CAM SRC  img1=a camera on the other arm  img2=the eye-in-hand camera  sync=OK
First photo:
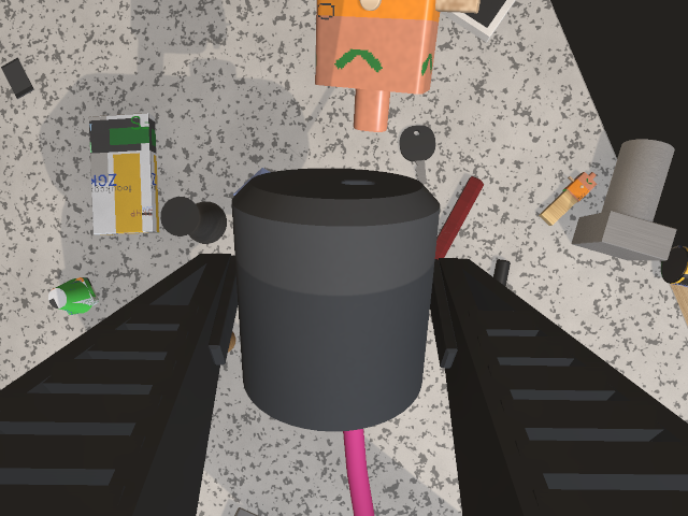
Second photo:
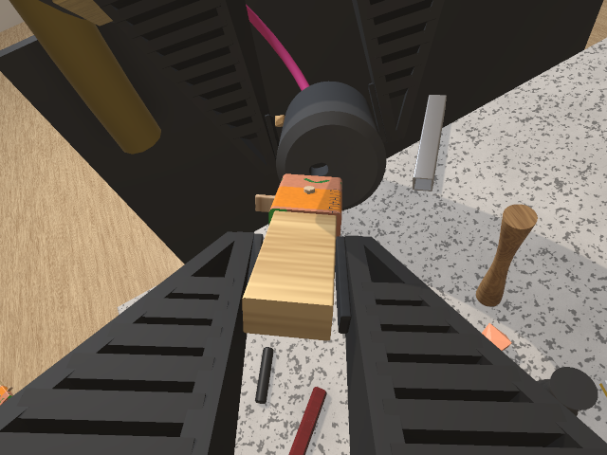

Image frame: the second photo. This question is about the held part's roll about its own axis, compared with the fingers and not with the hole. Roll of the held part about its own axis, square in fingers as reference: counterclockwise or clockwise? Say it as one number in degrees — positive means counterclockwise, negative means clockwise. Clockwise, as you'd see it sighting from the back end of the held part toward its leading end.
0
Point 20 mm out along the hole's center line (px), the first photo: (365, 4)
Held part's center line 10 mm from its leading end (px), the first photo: (376, 37)
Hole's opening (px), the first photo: (359, 182)
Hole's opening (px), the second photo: (318, 170)
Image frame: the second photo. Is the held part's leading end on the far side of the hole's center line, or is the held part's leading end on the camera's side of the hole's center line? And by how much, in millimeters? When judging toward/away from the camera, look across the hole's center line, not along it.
0.4 mm to the camera's side
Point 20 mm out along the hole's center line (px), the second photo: (318, 215)
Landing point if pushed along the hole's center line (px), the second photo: (313, 168)
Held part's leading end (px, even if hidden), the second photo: (313, 181)
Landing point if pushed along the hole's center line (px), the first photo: (367, 183)
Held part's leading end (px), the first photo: (369, 129)
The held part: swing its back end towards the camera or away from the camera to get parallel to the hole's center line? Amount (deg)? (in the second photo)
7° away
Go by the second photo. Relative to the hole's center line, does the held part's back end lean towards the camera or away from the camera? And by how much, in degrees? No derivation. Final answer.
7° towards
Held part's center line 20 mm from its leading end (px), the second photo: (305, 222)
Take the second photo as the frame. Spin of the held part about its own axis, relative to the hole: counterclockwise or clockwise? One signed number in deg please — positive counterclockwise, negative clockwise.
-19
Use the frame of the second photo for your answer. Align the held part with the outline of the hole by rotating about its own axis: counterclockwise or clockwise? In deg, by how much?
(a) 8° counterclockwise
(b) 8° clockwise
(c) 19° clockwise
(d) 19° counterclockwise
d
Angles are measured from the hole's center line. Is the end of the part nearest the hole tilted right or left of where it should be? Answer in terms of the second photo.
right
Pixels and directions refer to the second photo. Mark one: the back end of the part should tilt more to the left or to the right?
right
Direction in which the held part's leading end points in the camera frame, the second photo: [0.09, -0.47, 0.88]
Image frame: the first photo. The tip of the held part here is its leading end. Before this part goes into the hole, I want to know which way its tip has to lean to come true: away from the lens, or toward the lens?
Toward the lens
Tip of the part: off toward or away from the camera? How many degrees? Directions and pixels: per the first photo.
Away, 7°
